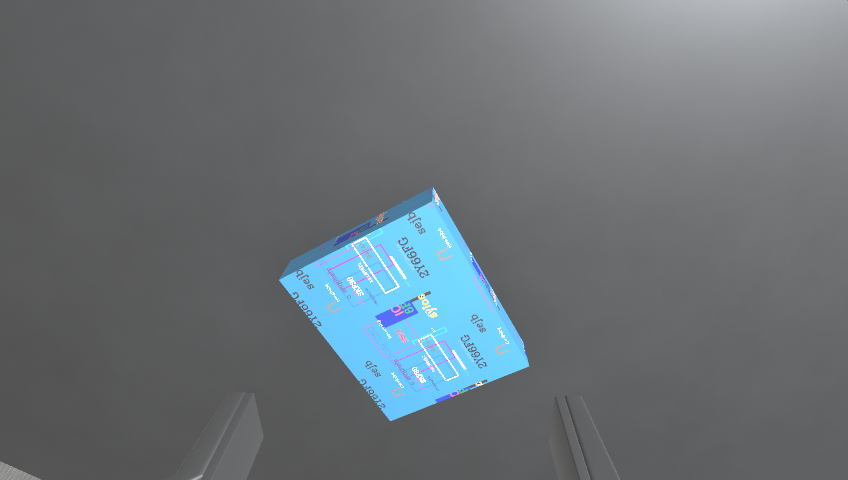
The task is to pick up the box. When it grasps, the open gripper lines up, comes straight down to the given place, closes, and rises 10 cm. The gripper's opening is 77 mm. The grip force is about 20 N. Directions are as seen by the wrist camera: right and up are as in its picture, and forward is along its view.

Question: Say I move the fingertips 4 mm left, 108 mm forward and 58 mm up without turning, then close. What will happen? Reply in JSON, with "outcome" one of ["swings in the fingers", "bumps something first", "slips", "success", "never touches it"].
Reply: {"outcome": "slips"}

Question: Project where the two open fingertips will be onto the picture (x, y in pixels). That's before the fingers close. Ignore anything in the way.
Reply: [326, 217] and [482, 217]

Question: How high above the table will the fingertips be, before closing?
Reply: 13 mm

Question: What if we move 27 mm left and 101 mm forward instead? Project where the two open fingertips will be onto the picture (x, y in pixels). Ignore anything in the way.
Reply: [274, 337] and [436, 338]

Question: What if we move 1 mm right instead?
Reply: [262, 414] and [554, 418]

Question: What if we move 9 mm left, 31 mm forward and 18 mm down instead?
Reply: [263, 434] and [496, 437]

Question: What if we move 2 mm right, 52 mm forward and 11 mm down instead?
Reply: [312, 393] and [518, 395]
